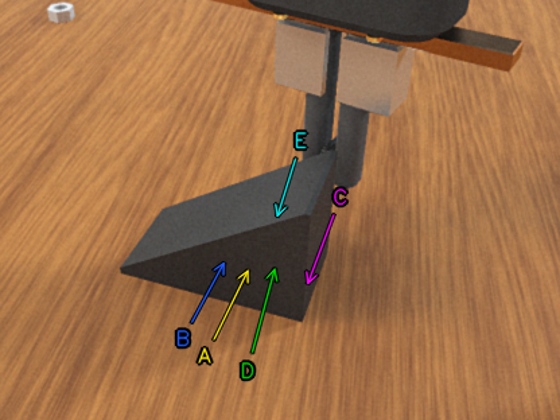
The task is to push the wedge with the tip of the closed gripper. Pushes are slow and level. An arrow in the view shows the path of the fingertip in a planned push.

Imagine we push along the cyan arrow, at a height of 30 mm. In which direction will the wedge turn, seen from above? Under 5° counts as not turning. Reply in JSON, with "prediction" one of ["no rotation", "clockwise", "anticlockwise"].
{"prediction": "clockwise"}
